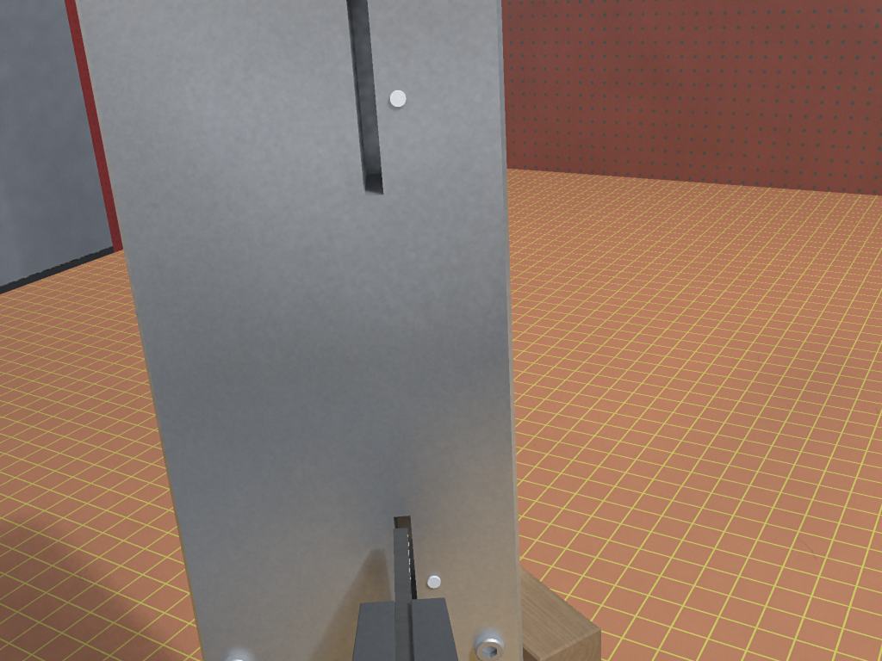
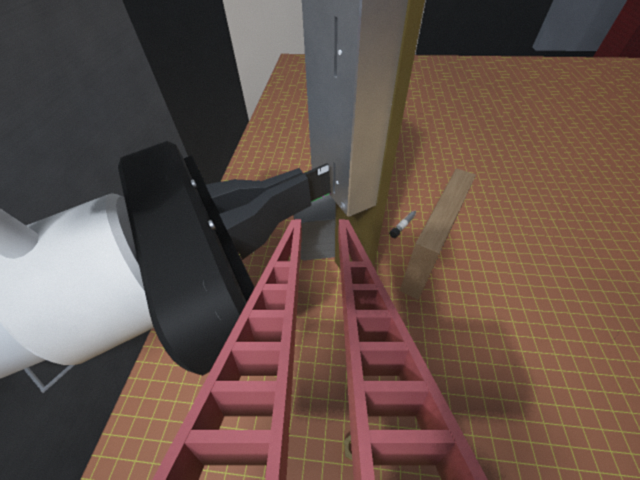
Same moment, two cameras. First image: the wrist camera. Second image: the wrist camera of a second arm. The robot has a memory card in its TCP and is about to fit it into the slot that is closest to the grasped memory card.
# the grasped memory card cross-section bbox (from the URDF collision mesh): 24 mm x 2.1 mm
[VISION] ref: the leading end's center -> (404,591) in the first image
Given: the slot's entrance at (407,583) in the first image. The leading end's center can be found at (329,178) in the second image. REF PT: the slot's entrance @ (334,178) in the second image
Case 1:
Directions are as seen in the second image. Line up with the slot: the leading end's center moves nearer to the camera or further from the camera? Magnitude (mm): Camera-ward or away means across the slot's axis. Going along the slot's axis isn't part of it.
Further, 0.4 mm

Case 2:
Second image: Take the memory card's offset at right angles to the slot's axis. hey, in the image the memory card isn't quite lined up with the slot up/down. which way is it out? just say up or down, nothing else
up

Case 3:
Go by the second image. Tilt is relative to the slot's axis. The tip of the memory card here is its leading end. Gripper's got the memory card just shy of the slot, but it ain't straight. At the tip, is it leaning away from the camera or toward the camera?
Toward

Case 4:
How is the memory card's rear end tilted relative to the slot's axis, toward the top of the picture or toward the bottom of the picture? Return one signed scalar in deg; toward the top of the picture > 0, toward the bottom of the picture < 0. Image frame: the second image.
-3.0

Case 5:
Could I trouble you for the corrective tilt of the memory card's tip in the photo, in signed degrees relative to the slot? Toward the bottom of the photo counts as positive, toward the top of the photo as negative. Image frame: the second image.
+3.0°

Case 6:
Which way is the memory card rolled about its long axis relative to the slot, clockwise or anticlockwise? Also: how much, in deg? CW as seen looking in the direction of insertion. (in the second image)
Clockwise, 1.4°
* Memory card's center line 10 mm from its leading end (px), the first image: (406,639)
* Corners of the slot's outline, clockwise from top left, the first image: (393,516), (410,515), (421,645), (405,646)
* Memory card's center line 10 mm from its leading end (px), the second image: (315,184)
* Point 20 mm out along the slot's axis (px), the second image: (306,189)
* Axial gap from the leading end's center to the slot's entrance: 3.3 mm
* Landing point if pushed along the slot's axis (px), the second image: (333,177)
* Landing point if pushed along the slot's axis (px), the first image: (404,577)

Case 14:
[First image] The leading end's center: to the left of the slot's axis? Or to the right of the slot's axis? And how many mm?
Left, 0.6 mm
